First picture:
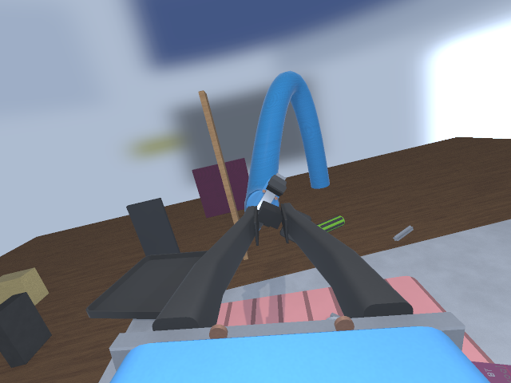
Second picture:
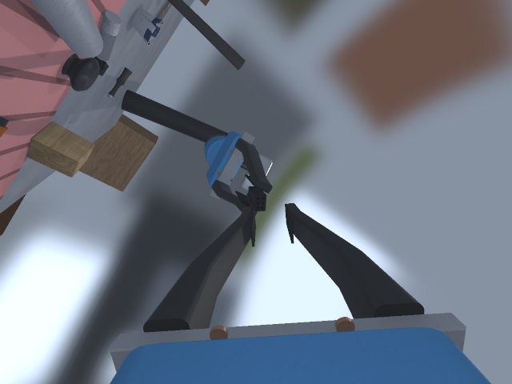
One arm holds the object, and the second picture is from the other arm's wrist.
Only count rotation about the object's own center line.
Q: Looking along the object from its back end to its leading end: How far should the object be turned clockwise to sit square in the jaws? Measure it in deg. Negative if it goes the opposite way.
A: -29
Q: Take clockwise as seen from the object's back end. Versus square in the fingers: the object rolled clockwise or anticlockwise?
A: Clockwise
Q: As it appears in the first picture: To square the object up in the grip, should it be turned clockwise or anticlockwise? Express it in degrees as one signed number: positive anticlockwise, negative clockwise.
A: 29
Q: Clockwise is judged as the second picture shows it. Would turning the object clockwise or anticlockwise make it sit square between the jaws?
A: Clockwise
